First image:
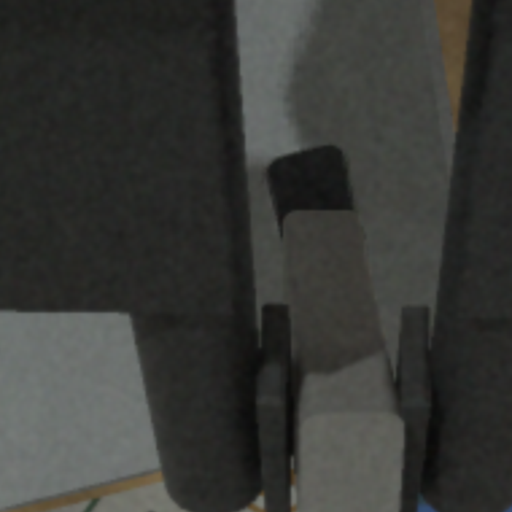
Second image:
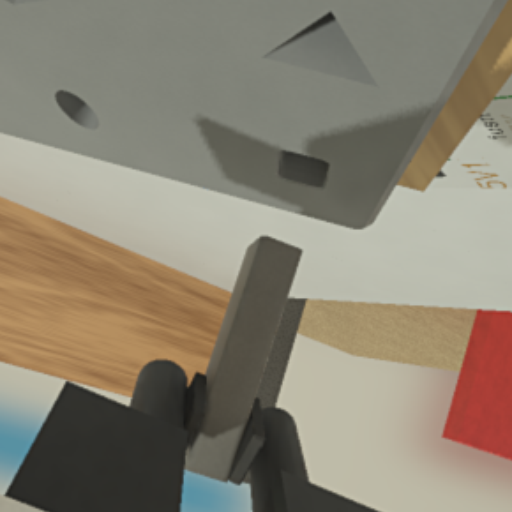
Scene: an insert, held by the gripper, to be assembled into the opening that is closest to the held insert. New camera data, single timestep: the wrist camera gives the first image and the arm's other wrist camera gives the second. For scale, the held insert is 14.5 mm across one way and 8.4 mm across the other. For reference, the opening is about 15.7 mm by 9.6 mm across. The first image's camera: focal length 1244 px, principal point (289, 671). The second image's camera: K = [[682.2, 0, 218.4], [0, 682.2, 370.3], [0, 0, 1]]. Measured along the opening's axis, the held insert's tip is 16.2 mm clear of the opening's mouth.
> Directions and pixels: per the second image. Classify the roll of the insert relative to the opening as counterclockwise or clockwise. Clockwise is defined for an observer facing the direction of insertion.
clockwise
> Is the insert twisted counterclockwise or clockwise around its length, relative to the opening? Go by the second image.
clockwise
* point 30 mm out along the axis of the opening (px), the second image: (258, 319)
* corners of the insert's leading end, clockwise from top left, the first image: (282, 210), (361, 209), (356, 336), (283, 337)
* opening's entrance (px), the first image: (316, 217)
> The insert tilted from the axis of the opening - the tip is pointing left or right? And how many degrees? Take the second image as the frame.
right, 2°
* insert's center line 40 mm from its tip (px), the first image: (346, 462)
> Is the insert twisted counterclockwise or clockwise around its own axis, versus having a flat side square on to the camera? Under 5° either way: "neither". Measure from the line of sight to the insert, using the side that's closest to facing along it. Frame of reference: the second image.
clockwise
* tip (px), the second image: (273, 249)
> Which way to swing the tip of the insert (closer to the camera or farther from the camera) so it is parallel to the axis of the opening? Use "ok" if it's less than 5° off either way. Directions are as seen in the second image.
ok
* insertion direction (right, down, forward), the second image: [0.28, -0.96, 0.04]
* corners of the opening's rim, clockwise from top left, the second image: (279, 149), (330, 162), (322, 190), (277, 178)
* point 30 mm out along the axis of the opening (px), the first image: (342, 329)
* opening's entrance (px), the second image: (302, 171)
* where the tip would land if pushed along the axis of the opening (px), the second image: (297, 169)
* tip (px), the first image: (320, 275)
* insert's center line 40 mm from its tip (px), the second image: (208, 447)
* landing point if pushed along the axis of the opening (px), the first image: (308, 219)
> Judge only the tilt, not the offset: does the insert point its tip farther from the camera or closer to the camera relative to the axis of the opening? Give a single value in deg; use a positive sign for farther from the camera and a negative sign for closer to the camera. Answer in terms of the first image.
1
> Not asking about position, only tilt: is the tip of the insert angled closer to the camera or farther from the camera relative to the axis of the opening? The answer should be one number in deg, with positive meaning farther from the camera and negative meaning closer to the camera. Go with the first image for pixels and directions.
1
